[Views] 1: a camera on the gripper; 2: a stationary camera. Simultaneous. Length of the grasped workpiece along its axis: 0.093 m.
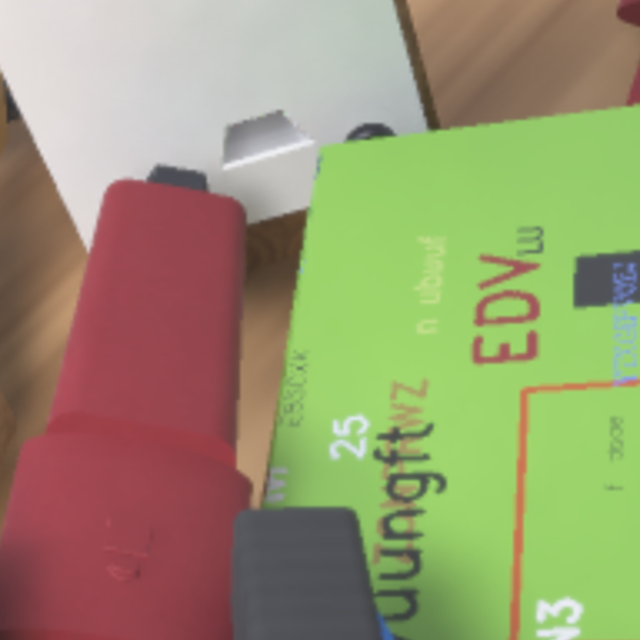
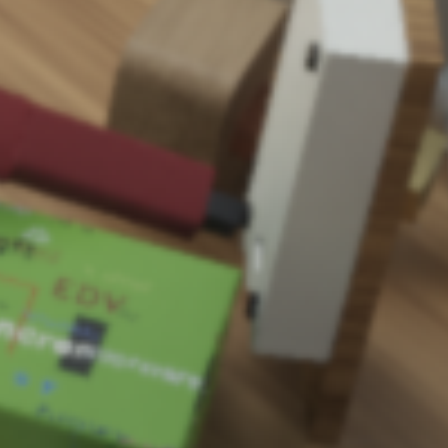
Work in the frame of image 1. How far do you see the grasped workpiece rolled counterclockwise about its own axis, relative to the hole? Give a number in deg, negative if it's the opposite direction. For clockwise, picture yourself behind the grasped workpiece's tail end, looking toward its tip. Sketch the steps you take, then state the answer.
Across its tip, its midline runs from (140, 177) to (215, 190)
Matched to the hole, that would run from (141, 192) to (214, 175)
So it's rolled about 27° clockwise
Final answer: -27
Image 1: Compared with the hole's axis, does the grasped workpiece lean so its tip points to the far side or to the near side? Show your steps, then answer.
If it were straight, the grasped workpiece would be seen about 40° from end-on
It's seen about 31° from end-on
Its tail end leans 40 - 31 = 9° to the near side, so its tip points to the far side
Final answer: Far side
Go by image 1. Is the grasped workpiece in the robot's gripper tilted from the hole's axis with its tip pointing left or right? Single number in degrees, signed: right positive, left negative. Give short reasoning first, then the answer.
Tip at (177, 184)
50 mm back along its center line: (125, 548)
If it were straight, that would be at (227, 623)
The difference has a component of 85.9 px left
At about 14.02 px/mm, that's 85.9 / 14.02 = 6.1 mm
Its tail end leans asin(6.1 / 50) = 7° that way, so its tip points right
Final answer: 7
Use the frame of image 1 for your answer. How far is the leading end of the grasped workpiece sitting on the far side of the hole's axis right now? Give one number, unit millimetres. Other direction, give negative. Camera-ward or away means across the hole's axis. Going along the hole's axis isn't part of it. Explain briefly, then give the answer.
Image 1: tip at (177, 184), hole at (260, 137)
Image 2: tip at (239, 217), hole at (258, 250)
Let g be the gap along the axis, d the offset away from image 1's camera, and s the offset to the right in image 1
s ≈ -8.3 mm
In image 1 it looks 2.9 mm out along the axis: 0.62 g + 0.78 d + 0.03 s = 2.9
In image 2 it looks 4.0 mm out along the axis: 0.99 g + 0.12 d - 0.1 s = 4.0
Solving: g = 3.0 mm, d = 1.7 mm
Final answer: 1.7
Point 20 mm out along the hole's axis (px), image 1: (285, 282)
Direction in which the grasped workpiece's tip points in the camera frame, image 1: [0.11, -0.58, 0.81]
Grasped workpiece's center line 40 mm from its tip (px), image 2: (23, 143)
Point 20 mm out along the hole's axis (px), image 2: (143, 236)
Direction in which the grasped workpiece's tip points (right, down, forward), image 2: [0.94, 0.33, 0.07]
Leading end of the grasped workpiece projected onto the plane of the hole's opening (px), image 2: (256, 219)
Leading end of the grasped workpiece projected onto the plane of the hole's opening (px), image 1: (175, 164)
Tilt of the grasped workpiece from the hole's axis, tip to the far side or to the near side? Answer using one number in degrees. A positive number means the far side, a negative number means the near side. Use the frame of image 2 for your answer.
3
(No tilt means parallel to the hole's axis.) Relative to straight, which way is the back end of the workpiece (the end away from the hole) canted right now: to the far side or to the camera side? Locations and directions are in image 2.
Camera side
